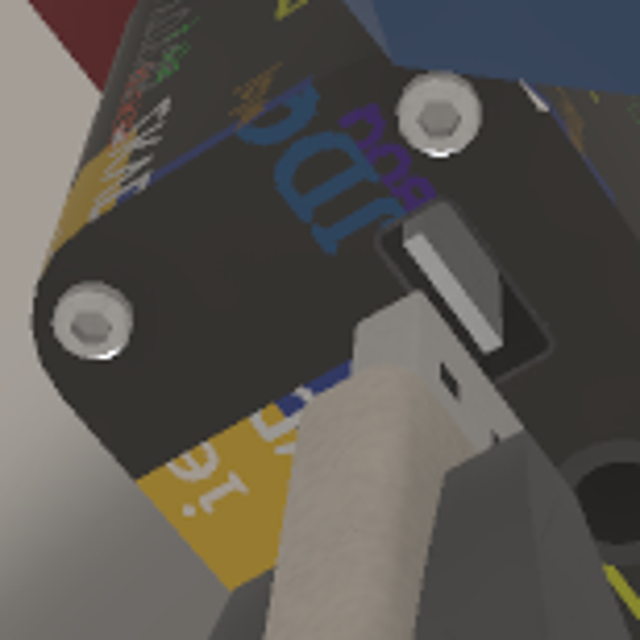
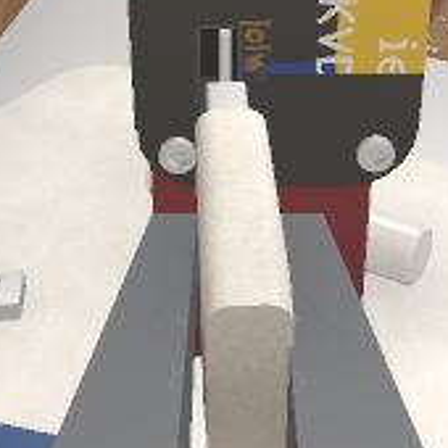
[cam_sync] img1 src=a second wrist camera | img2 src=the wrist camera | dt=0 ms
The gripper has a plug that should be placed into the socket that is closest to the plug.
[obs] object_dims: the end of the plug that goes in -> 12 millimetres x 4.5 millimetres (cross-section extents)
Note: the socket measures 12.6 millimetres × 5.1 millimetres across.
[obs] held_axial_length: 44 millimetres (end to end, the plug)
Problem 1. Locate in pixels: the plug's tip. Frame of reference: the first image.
[444, 380]
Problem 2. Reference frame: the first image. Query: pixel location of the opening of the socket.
[465, 293]
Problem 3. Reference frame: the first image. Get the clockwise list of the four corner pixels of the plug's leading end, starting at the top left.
[354, 323], [420, 286], [532, 436], [468, 469]
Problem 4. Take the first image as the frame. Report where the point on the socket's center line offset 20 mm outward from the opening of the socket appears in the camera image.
[470, 466]
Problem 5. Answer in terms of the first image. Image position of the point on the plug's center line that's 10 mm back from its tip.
[439, 478]
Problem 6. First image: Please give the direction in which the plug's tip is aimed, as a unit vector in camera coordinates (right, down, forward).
[0.05, -0.51, 0.86]
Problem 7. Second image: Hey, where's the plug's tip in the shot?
[226, 127]
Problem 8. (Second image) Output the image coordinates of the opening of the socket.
[218, 74]
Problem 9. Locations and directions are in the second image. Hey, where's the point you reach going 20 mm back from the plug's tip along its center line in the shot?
[234, 223]
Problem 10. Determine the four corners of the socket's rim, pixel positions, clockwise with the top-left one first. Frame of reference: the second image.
[197, 28], [238, 28], [238, 118], [199, 118]
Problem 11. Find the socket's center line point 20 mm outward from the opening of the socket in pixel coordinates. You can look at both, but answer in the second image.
[218, 154]
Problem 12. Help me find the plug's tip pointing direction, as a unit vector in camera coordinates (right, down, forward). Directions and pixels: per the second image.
[-0.05, -0.49, 0.87]
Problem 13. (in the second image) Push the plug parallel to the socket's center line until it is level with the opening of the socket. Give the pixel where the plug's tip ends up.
[225, 82]
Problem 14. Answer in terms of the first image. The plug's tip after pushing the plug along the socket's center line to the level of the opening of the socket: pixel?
[443, 286]
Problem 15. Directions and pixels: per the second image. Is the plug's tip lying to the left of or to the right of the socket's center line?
right
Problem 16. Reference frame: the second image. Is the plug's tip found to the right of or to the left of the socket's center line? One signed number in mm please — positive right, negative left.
0.9
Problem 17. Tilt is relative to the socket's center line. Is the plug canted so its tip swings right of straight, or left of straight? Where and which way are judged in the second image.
Left
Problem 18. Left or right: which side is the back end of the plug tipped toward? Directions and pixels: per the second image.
Right
